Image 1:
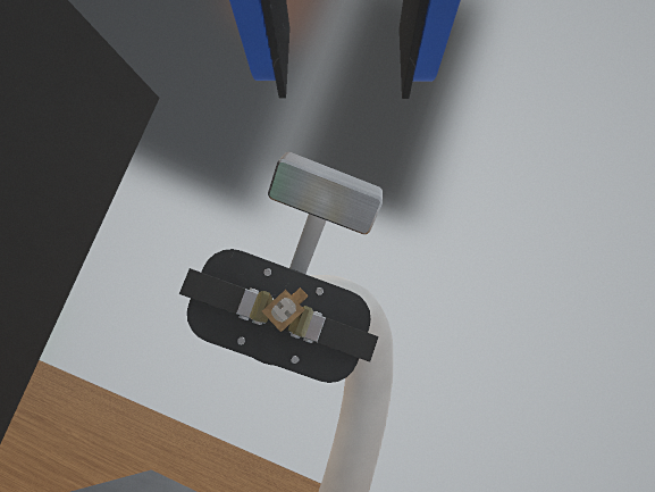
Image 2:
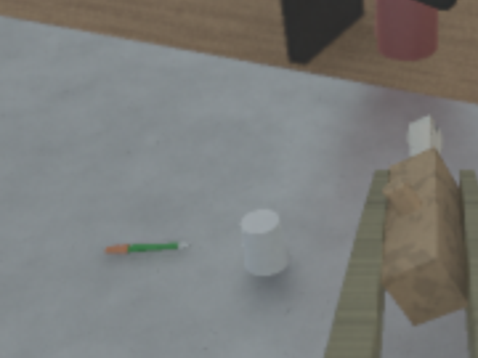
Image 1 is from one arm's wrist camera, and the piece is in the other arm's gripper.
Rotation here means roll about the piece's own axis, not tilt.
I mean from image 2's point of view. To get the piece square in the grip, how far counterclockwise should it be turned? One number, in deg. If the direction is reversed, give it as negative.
-27

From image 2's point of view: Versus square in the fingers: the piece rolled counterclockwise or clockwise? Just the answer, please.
Counterclockwise

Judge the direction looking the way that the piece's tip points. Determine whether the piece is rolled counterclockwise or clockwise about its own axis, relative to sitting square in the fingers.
Counterclockwise

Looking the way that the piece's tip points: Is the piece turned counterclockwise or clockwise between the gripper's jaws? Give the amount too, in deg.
Counterclockwise, 27 deg
